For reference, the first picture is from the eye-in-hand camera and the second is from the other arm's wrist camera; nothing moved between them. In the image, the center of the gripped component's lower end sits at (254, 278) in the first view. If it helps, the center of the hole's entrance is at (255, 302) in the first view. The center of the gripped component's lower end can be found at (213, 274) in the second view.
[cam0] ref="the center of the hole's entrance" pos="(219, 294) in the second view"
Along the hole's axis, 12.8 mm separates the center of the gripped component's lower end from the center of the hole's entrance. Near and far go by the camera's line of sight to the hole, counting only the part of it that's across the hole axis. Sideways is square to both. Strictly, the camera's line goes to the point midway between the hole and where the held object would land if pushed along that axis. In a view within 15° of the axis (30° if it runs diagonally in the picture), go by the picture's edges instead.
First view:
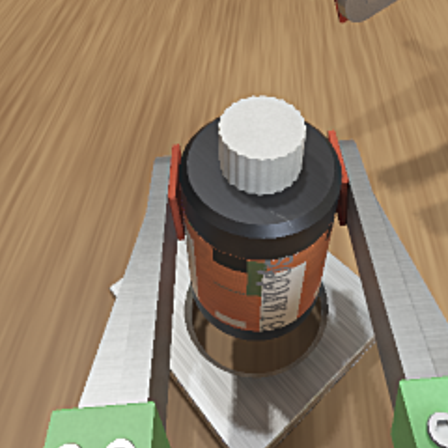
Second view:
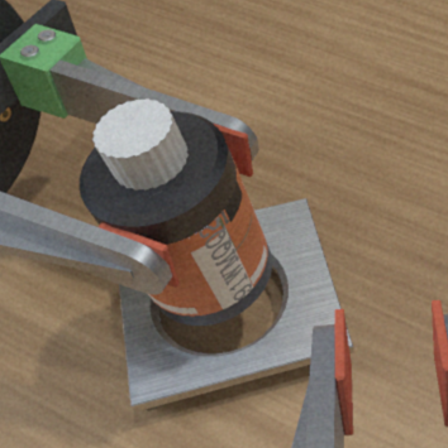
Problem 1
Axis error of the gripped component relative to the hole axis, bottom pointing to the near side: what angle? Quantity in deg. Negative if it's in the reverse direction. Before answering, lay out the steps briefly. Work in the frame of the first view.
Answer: If it were straight, the gripped component would be seen about 33° from end-on
It's seen about 28° from end-on
Its tail end leans 33 - 28 = 5° to the near side, so its bottom points to the far side
Answer: -5
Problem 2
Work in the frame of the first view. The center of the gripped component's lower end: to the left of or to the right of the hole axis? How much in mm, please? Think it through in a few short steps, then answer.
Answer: Bottom at (254, 278), hole at (255, 302)
Gap along the axis ≈ 12.8 mm
Pushed straight in, it lands at (256, 301)
Its miss has a component of 1.1 px right
Scale that way ≈ 3.16 px/mm
Offset = 1.1 / 3.16 = 0.3 mm
Answer: 0.3 mm right
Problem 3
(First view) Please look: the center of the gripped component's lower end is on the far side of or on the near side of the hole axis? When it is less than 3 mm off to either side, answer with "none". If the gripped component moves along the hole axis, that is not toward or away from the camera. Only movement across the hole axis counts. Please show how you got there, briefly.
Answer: The first view: bottom at (254, 278), hole at (255, 302)
The second view: bottom at (213, 274), hole at (219, 294)
Let g be the gap along the axis, d the offset away from the first view's camera, and s the offset to the right in the first view
s ≈ 0.3 mm
In the first view it looks 6.9 mm out along the axis: 0.51 g + 0.86 d = 6.9
In the second view it looks 6.8 mm out along the axis: 0.56 g - 0.57 d - 0.6 s = 6.8
Solving: g = 12.9 mm, d = 0.4 mm
Answer: none
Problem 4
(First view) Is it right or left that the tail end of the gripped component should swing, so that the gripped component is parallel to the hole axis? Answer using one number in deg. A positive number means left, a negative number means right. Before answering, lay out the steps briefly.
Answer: Bottom at (254, 278)
50 mm back along its center line: (260, 173)
If it were straight, that would be at (246, 161)
The difference has a component of 12.6 px right
At about 4.09 px/mm, that's 12.6 / 4.09 = 3.1 mm
Its tail end leans asin(3.1 / 50) = 4° that way, so its bottom points left
Answer: +4
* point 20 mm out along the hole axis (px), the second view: (208, 260)
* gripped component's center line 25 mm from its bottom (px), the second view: (187, 228)
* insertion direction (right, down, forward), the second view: [0.01, 0.61, 0.79]
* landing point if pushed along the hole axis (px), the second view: (220, 295)
